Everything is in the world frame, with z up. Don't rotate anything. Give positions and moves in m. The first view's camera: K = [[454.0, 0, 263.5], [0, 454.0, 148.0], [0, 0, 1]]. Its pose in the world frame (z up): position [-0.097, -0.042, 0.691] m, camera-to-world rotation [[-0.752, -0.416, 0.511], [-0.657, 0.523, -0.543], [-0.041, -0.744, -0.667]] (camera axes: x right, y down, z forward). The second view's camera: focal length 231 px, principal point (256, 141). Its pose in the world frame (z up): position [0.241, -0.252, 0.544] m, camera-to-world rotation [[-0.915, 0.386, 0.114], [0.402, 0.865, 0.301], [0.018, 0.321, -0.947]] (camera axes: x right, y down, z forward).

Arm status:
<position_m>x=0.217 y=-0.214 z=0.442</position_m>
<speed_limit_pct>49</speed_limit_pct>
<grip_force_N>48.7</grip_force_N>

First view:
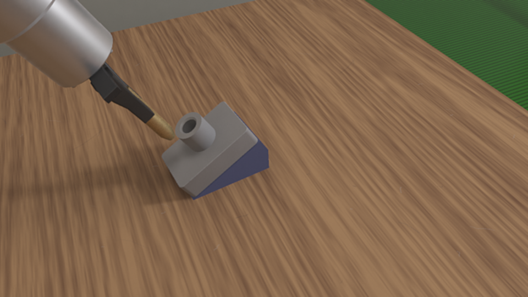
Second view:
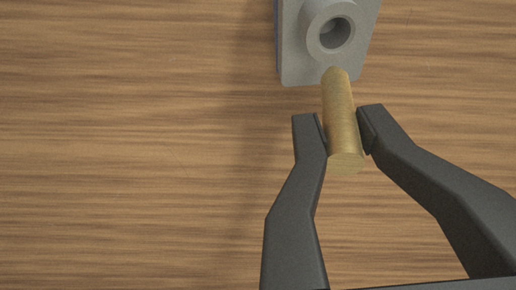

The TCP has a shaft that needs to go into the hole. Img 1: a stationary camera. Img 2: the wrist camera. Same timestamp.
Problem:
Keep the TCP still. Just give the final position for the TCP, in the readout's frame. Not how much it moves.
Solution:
x=0.217 y=-0.214 z=0.442
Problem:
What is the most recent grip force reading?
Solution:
48.7 N
